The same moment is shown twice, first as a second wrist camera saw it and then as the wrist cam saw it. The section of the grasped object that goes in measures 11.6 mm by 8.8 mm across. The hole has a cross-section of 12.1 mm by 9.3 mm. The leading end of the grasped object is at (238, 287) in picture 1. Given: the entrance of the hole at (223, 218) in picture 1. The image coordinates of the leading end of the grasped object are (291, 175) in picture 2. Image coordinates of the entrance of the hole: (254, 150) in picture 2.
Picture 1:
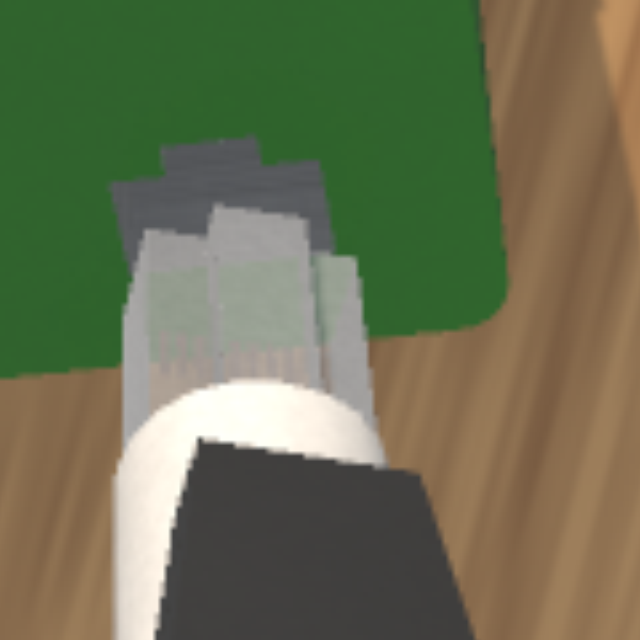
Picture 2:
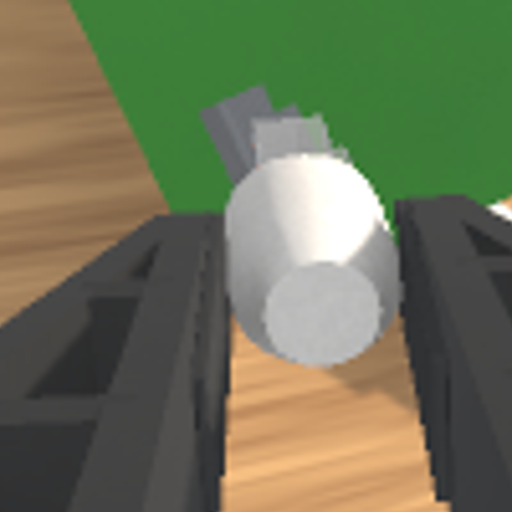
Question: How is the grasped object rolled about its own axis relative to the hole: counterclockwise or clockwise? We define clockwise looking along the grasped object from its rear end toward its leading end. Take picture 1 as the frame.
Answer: Clockwise
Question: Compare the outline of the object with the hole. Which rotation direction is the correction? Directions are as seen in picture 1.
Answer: Counterclockwise
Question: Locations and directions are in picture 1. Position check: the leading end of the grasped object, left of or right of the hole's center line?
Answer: Right
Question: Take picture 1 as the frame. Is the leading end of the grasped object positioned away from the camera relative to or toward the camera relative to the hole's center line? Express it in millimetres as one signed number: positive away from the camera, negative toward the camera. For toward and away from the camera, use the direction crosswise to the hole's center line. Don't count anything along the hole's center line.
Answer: -3.5
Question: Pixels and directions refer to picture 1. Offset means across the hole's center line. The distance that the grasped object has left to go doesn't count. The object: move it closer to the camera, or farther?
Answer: Farther
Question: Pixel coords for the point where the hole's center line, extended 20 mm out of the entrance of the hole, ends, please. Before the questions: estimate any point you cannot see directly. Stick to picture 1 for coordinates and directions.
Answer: (220, 472)
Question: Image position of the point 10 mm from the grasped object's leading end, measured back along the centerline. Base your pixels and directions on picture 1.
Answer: (246, 412)
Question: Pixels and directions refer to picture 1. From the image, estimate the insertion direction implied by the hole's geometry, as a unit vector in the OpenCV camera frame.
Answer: [0.00, -0.56, 0.83]
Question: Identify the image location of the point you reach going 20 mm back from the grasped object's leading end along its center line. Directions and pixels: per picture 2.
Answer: (306, 245)
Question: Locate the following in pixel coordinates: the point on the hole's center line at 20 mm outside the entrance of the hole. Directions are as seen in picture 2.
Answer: (252, 207)
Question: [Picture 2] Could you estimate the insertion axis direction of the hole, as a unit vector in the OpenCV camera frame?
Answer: [0.01, -0.21, 0.98]
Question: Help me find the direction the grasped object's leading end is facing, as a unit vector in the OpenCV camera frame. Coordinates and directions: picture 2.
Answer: [-0.05, -0.23, 0.97]
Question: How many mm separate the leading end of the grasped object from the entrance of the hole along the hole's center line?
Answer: 9.7 mm
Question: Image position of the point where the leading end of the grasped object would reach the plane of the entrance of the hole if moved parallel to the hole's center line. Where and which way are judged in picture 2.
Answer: (290, 149)
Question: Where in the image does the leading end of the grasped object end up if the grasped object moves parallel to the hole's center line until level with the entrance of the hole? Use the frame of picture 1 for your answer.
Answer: (238, 171)
